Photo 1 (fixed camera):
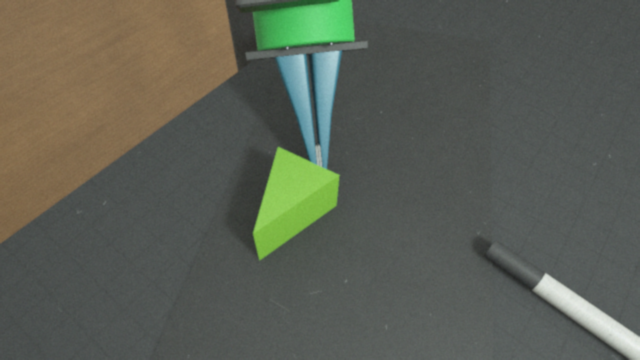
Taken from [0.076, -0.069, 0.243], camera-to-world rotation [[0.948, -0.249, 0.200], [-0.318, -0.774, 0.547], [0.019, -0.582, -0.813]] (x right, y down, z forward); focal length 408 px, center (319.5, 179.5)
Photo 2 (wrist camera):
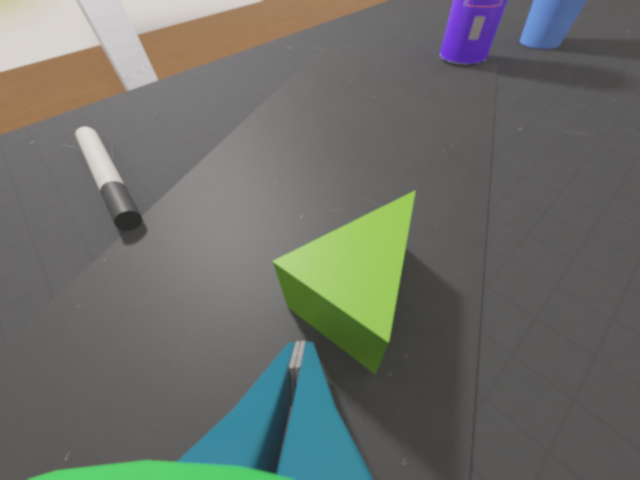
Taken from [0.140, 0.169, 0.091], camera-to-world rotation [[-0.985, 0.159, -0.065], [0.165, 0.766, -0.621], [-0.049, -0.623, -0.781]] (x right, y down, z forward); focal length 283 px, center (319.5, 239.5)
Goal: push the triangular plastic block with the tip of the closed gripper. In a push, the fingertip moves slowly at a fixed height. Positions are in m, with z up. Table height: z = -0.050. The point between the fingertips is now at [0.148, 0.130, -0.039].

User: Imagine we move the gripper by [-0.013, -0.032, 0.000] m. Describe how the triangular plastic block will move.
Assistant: It slides, and turns clockwise by about 25° (seen from above).
